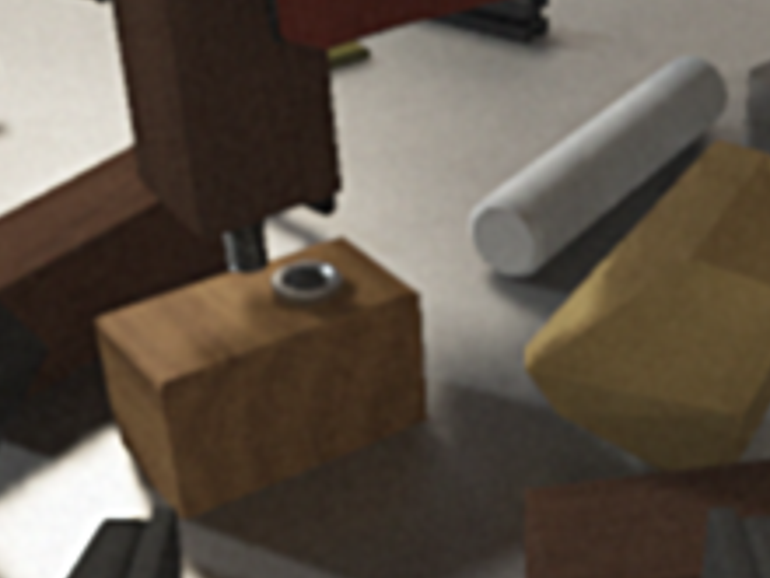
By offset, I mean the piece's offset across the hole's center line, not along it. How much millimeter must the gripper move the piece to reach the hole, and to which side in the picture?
7.7 mm to the right
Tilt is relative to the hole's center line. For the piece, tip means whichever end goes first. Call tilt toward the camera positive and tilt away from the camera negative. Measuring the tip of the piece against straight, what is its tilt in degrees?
-3°
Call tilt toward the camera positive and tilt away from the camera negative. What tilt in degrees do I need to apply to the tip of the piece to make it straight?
+3°
